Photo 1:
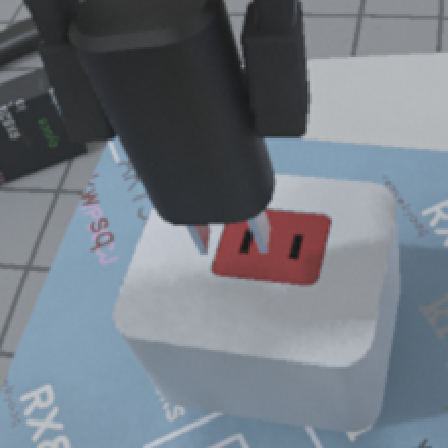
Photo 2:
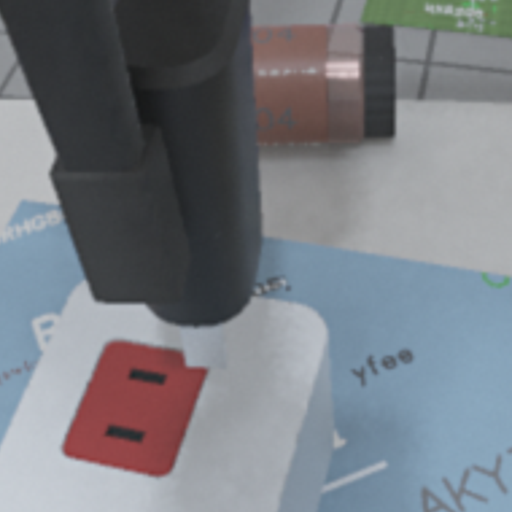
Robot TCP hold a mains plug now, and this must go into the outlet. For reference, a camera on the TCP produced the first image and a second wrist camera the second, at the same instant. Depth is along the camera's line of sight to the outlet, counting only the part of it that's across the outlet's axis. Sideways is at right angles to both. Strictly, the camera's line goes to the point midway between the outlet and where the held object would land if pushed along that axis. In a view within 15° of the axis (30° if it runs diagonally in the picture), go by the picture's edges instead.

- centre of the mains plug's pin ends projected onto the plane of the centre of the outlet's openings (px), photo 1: (257, 308)
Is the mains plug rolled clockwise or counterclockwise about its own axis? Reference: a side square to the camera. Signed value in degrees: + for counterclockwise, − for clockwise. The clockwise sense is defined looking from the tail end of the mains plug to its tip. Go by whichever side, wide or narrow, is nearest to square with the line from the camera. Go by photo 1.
-25
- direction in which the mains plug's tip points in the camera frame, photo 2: [-0.08, 0.57, 0.82]
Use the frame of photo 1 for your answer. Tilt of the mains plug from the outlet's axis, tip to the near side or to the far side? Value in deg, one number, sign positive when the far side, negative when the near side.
+2
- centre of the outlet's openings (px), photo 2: (136, 404)
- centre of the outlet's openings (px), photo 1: (271, 244)
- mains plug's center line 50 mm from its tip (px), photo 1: (165, 69)
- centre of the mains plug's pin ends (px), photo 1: (235, 241)
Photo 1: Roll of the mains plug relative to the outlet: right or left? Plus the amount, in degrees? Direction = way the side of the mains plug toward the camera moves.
right, 8°
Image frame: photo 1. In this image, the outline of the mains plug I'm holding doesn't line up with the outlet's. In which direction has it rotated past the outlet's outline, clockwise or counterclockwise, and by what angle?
Counterclockwise, 8°.
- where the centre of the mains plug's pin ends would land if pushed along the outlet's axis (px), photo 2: (232, 419)
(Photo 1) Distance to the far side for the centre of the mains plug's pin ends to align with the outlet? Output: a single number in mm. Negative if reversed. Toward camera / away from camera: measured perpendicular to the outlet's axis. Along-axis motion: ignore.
+16.8
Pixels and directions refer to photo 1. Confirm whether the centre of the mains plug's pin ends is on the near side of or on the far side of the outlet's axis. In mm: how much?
near side, 16.8 mm
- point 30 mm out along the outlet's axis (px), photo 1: (250, 163)
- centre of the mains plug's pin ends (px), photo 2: (213, 330)
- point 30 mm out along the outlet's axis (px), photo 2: (102, 302)
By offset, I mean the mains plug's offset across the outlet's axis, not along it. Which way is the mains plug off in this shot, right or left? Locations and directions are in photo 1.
It's off to the left.
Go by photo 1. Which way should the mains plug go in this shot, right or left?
It should go right.
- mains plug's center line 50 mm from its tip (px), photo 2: (181, 97)
